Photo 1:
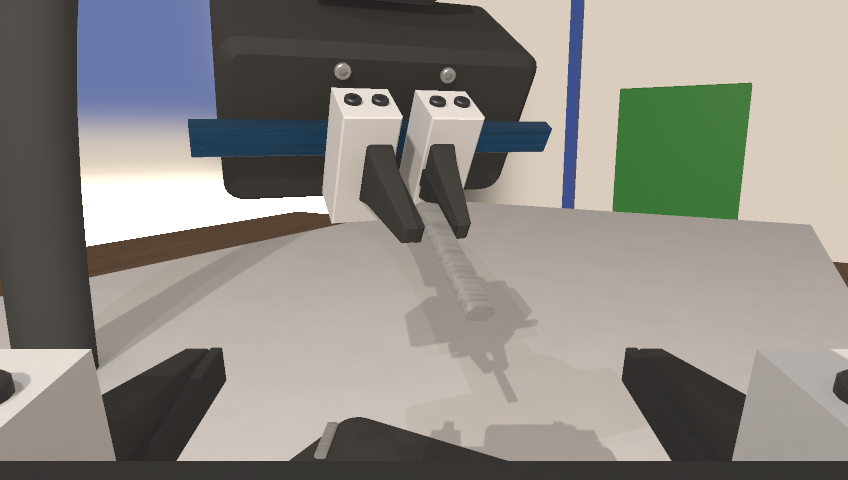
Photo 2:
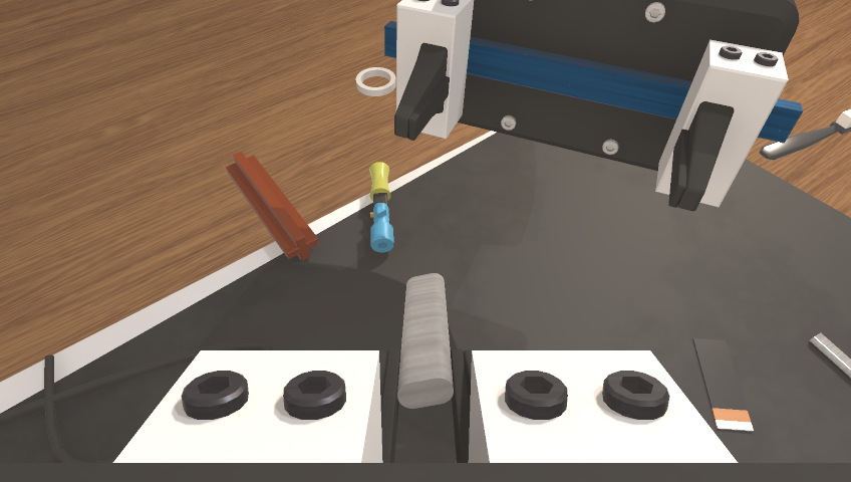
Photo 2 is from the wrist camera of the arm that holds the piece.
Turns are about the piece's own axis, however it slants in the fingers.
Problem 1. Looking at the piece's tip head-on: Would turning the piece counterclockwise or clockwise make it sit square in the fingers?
counterclockwise
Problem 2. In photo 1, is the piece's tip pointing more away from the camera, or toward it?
toward
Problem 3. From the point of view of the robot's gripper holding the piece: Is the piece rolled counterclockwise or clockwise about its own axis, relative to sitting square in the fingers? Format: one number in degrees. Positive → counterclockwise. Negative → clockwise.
+12
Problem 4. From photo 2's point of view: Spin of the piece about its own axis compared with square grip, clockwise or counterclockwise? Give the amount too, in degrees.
counterclockwise, 12°
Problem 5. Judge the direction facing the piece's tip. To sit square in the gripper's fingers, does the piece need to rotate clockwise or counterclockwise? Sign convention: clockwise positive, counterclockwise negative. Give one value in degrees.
-12
